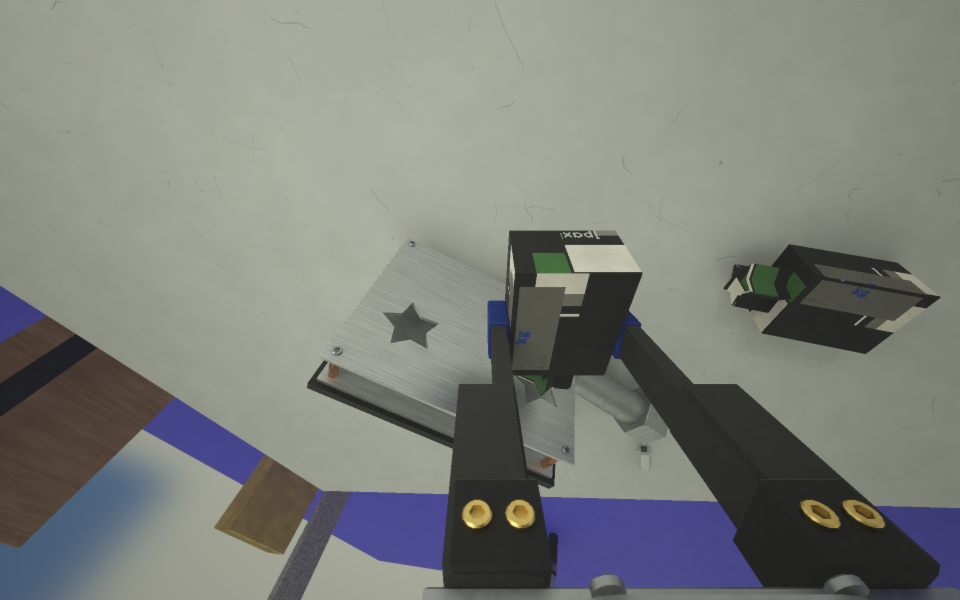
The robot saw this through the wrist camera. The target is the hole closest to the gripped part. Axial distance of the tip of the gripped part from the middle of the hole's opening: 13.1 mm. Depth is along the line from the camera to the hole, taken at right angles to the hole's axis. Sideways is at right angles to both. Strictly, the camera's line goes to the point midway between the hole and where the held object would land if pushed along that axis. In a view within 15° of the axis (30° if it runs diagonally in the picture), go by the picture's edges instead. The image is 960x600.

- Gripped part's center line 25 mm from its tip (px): (550, 345)
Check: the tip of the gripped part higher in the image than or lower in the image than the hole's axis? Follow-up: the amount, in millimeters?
0.4 mm lower
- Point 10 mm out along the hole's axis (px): (546, 374)
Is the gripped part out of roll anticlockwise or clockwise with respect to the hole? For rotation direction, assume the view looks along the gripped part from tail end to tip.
Anticlockwise
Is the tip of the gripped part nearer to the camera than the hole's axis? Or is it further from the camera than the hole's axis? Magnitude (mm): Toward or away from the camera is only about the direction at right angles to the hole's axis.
5.3 mm nearer
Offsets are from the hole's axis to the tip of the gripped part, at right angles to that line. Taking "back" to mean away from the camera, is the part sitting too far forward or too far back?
too far forward
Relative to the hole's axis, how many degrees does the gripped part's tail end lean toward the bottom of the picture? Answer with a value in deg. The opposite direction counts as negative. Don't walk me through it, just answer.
-20
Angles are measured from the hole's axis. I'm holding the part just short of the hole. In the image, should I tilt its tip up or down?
Up
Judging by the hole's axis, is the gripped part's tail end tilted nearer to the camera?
Yes
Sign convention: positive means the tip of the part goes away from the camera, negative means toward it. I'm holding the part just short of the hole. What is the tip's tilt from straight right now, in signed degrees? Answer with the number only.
12
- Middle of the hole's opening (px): (537, 382)
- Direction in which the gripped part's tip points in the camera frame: [0.00, 0.77, 0.64]
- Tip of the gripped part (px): (544, 376)
